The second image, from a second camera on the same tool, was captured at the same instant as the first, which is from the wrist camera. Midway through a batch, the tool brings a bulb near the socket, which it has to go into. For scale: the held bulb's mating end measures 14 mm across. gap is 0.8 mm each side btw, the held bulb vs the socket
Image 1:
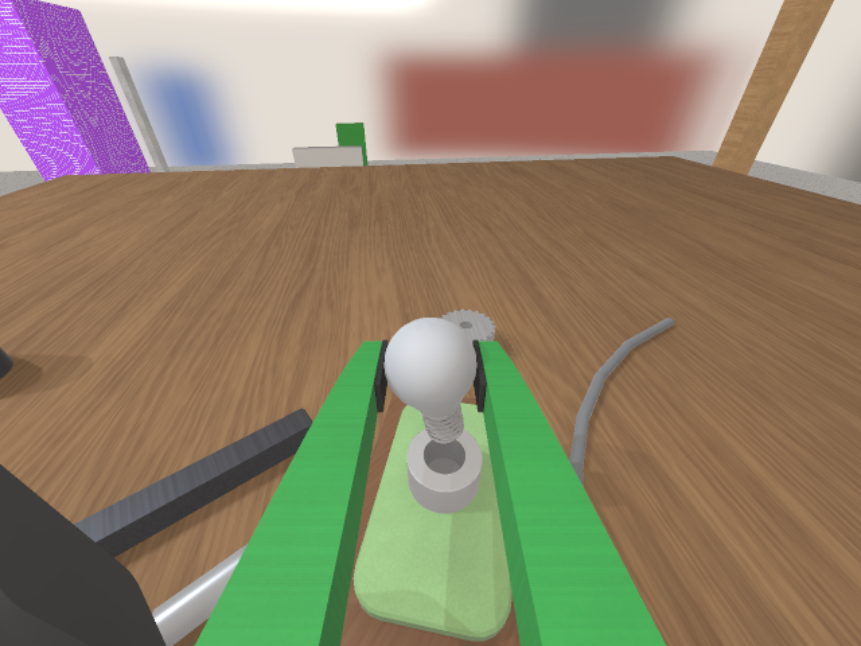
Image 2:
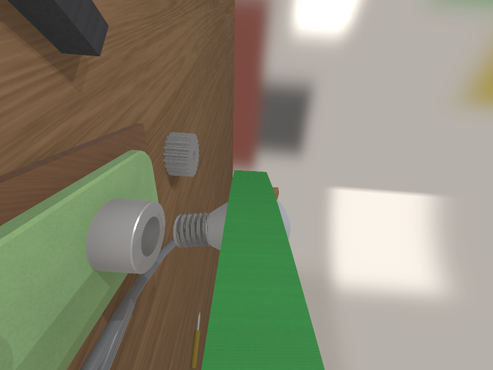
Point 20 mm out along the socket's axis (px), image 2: (201, 239)
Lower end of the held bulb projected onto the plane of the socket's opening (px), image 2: (155, 228)
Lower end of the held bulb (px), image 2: (180, 230)

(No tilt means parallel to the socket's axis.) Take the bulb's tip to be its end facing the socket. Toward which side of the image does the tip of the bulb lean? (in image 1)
Right

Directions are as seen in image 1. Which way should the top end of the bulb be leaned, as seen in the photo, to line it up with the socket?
Right
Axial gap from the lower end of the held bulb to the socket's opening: 1.0 cm
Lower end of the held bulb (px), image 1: (445, 427)
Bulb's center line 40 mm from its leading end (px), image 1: (425, 340)
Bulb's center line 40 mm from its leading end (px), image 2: (276, 225)
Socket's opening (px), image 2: (151, 236)
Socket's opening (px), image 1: (444, 454)

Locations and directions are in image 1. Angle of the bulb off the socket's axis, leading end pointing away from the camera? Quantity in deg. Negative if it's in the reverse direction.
0
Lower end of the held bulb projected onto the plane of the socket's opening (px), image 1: (444, 445)

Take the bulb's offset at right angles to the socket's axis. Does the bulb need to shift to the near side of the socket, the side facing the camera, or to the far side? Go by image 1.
near

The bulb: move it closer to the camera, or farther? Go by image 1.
Closer
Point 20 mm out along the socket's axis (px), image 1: (445, 418)

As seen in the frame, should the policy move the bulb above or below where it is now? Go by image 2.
Below

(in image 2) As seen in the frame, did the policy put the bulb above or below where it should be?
Above
